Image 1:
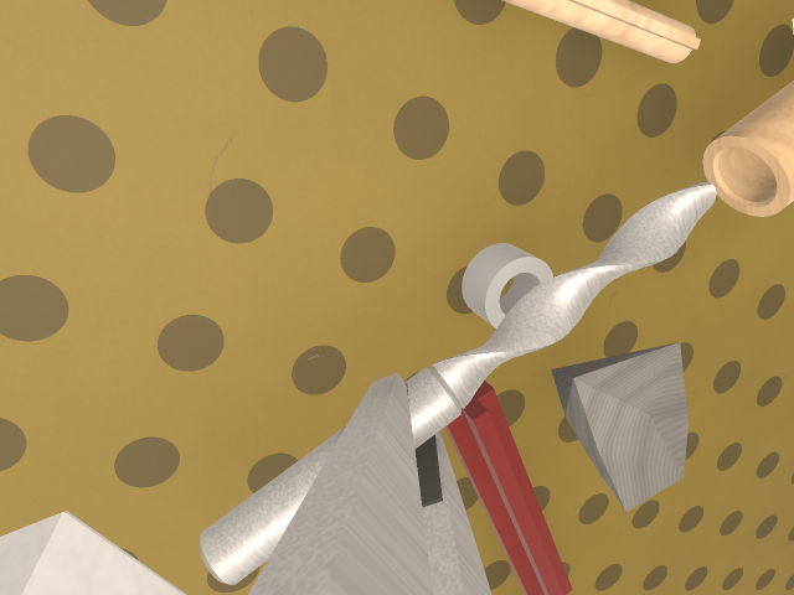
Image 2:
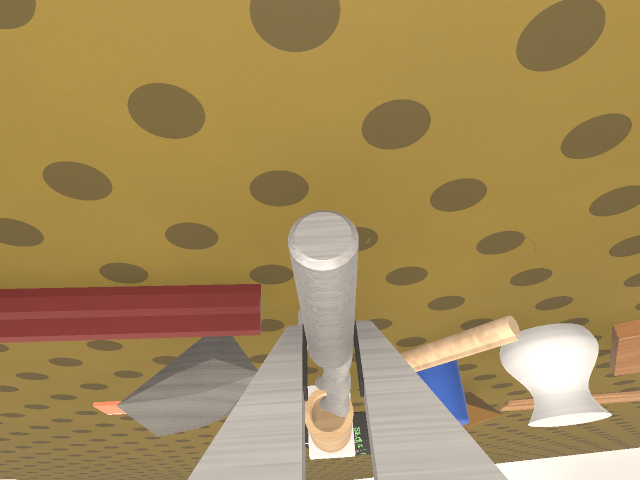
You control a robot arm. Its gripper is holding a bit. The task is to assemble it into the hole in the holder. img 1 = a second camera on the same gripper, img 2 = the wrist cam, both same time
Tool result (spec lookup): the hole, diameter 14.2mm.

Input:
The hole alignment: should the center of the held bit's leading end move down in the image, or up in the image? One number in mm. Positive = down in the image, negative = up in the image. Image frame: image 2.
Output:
0
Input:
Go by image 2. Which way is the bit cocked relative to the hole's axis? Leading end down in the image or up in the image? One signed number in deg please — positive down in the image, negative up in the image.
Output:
1.2
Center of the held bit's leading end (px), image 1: (701, 198)
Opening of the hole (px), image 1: (743, 177)
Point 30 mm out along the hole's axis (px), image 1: (643, 254)
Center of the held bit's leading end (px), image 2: (334, 406)
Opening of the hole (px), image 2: (328, 412)
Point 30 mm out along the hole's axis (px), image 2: (326, 396)
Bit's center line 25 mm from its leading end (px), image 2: (333, 390)
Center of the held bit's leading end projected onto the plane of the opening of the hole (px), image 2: (335, 412)
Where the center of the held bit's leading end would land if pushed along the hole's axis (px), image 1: (742, 166)
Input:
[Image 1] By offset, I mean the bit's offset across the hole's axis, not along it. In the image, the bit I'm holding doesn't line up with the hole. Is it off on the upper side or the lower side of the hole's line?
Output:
upper
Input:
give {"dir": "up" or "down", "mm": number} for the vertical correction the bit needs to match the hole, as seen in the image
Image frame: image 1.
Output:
{"dir": "down", "mm": 2}
